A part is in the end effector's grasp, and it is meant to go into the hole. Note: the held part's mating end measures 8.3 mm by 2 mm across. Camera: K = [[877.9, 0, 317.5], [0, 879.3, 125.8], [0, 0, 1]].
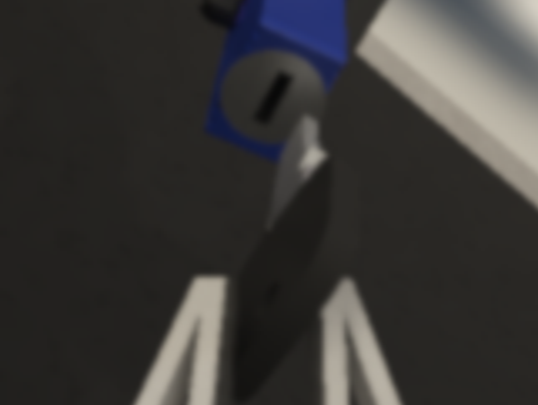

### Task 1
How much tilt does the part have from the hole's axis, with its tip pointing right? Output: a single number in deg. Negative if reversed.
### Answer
+2

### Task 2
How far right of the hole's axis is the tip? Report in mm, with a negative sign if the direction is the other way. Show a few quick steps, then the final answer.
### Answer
Tip at (306, 126), hole at (273, 98)
Gap along the axis ≈ 6.2 mm
Pushed straight in, it lands at (307, 102)
Its miss has a component of 34.2 px right
Scale that way ≈ 7.39 px/mm
Offset = 34.2 / 7.39 = 4.6 mm
=> +4.6

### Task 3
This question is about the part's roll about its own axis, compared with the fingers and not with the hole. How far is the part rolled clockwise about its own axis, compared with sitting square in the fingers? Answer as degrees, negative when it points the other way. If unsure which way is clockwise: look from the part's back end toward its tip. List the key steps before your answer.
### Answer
Across its tip, its midline runs from (299, 122) to (312, 130)
Square in the fingers, that would run from (298, 125) to (313, 126)
So it's rolled about 32° clockwise
=> +32

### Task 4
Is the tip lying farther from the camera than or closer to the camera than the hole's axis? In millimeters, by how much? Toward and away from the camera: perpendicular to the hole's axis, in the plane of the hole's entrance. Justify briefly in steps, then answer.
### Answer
Tip at (306, 126), hole at (273, 98)
Gap along the axis ≈ 6.2 mm
Pushed straight in, it lands at (307, 102)
Its miss has a component of 1.9 px farther from the camera
Scale that way ≈ 6.47 px/mm
Offset = 1.9 / 6.47 = 0.3 mm
=> Farther, 0.3 mm

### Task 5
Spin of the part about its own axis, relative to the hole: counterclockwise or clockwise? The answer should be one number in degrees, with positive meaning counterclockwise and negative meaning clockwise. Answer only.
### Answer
-6

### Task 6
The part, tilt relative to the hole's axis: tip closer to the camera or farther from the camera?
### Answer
Farther

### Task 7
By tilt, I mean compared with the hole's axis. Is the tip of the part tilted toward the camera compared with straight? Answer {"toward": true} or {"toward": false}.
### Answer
{"toward": false}
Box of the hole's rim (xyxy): [251, 69, 294, 126]
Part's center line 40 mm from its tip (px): (281, 307)
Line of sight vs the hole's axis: 29 deg
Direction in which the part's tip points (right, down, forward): [0.04, -0.40, 0.92]
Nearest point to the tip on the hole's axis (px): (270, 121)
